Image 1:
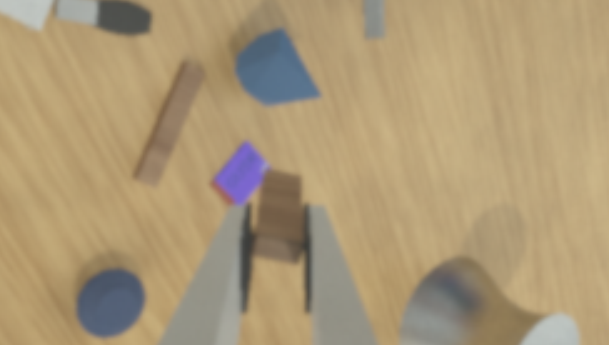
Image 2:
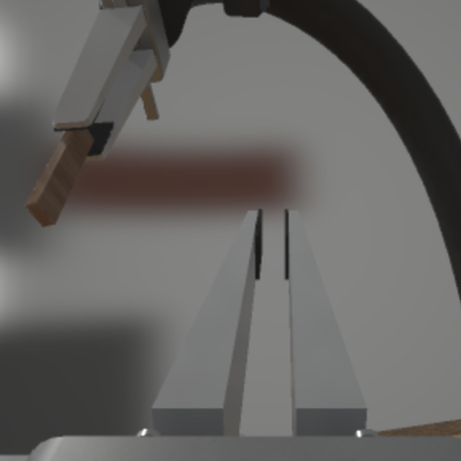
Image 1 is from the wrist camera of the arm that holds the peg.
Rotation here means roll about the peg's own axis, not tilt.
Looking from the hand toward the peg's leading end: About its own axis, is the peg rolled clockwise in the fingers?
Yes
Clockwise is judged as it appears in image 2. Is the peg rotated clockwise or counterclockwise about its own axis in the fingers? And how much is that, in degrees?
12.1° counterclockwise
